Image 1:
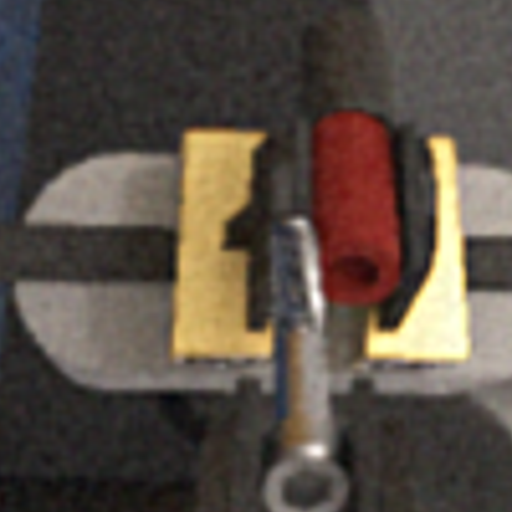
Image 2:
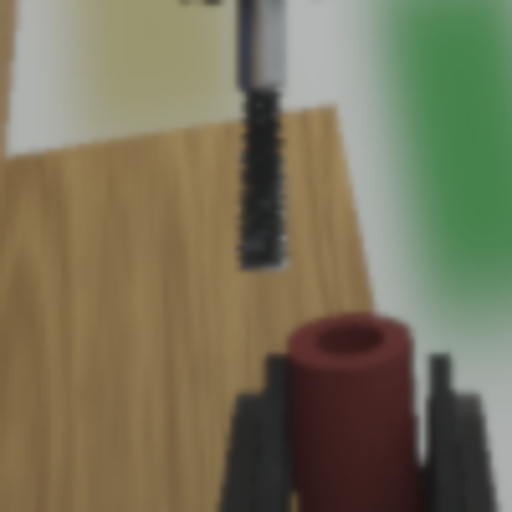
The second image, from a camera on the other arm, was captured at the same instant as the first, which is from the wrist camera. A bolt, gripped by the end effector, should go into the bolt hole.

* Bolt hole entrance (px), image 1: [353, 273]

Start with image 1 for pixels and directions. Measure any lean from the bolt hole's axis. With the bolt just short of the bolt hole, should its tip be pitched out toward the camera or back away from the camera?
Out toward the camera
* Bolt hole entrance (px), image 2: [349, 339]
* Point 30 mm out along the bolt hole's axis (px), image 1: [363, 507]

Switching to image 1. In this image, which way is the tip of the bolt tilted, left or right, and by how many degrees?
Left, 3 degrees

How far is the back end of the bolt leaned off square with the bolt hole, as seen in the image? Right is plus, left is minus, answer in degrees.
3°
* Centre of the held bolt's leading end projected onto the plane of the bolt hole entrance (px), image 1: [292, 214]
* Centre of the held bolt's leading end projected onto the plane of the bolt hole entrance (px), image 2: [264, 304]
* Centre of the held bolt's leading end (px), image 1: [292, 238]
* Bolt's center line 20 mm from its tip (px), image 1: [299, 360]
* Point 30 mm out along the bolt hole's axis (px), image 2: [331, 32]

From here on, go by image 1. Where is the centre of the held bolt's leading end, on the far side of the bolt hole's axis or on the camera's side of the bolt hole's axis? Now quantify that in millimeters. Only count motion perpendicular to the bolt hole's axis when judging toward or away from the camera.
11.2 mm to the camera's side

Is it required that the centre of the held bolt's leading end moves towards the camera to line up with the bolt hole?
No
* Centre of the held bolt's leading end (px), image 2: [262, 268]
